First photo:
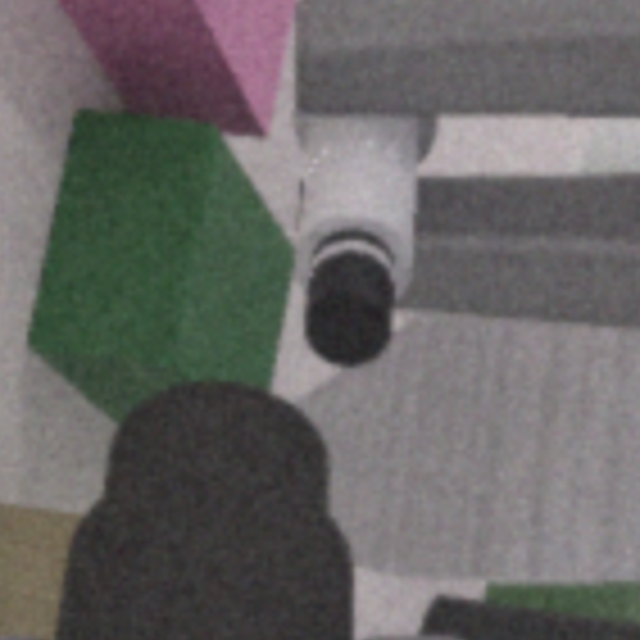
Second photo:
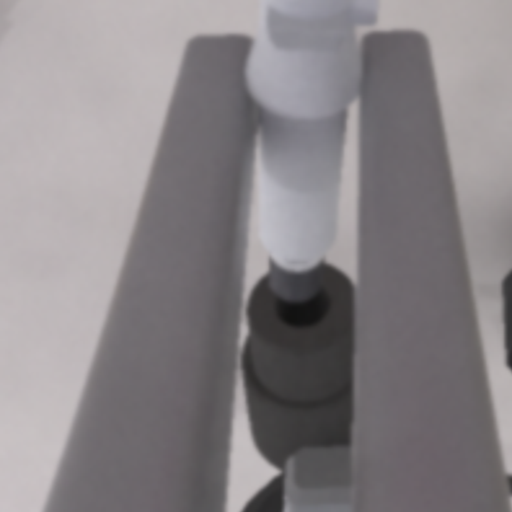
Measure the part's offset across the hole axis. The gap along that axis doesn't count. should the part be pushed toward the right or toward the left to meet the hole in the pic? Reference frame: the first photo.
toward the left
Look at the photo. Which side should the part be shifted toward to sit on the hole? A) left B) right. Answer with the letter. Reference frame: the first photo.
A
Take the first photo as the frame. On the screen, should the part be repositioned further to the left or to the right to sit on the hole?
It should be repositioned further to the left.
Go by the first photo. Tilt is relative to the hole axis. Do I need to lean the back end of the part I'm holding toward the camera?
Yes.
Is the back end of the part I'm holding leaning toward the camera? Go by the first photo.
No.
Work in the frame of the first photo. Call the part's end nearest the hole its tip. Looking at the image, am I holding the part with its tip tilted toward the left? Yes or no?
Yes
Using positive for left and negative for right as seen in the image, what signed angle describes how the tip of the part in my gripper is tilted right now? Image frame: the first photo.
2.4°
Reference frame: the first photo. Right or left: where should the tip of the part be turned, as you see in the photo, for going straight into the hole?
right
